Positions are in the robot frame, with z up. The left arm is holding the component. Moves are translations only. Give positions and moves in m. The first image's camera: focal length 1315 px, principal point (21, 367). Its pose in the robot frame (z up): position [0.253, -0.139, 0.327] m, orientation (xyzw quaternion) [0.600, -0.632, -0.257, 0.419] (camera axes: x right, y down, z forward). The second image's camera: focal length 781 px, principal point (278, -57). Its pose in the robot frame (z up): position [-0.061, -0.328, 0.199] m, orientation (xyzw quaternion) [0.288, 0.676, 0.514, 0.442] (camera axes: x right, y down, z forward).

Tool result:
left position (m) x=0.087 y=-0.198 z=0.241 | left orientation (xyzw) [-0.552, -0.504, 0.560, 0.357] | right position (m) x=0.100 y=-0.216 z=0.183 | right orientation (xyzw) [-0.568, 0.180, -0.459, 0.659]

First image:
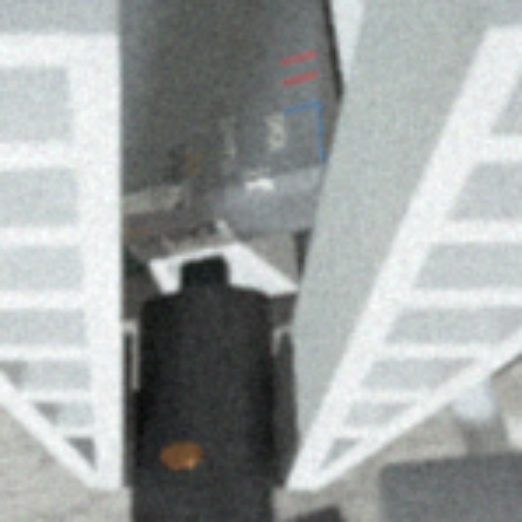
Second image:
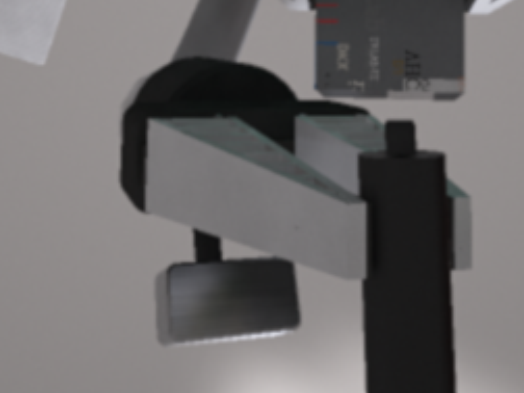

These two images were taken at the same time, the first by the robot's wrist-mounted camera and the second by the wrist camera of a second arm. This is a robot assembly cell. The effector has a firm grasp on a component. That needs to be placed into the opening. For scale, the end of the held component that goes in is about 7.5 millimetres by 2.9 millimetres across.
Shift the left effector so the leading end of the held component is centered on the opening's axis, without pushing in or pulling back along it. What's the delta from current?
x=-0.001 y=0.002 z=-0.001

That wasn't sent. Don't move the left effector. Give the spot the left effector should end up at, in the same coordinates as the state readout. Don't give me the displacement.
x=0.087 y=-0.198 z=0.241
